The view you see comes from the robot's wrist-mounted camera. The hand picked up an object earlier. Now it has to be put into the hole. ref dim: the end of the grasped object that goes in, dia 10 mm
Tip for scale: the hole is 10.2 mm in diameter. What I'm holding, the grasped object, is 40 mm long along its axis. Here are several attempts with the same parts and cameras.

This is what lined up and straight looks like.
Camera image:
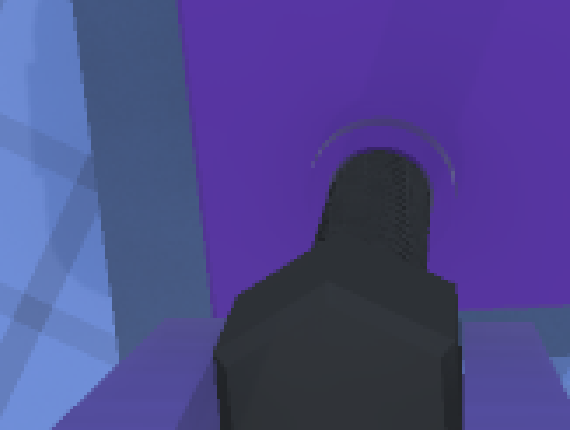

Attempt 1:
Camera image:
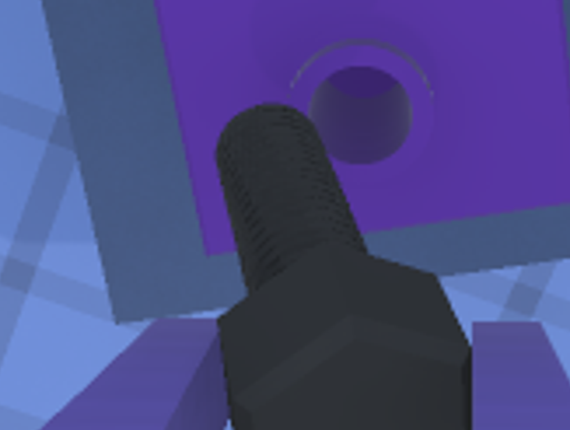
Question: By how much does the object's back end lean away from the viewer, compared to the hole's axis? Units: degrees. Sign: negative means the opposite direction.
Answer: 6
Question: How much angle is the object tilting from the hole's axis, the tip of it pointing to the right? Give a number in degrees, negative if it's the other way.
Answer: -15
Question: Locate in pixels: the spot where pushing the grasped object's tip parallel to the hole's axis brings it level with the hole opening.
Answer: (272, 128)
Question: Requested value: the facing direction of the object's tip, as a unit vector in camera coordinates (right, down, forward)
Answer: [-0.27, -0.38, 0.89]

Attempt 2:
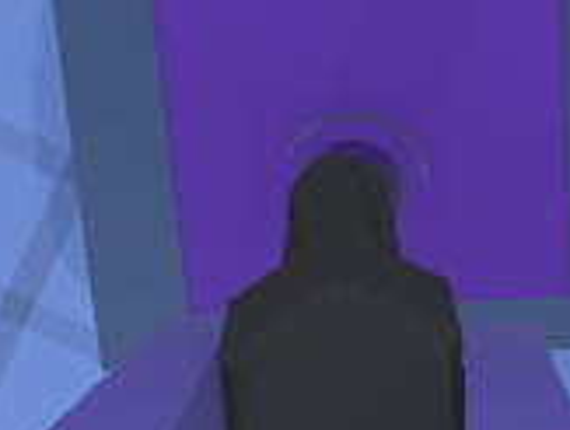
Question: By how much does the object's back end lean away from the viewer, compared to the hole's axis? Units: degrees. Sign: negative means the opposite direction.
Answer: -2
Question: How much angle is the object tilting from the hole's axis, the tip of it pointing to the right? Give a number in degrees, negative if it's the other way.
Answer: -6
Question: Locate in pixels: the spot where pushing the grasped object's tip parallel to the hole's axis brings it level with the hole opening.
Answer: (340, 197)
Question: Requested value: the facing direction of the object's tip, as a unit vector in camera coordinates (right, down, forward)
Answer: [-0.09, -0.20, 0.98]
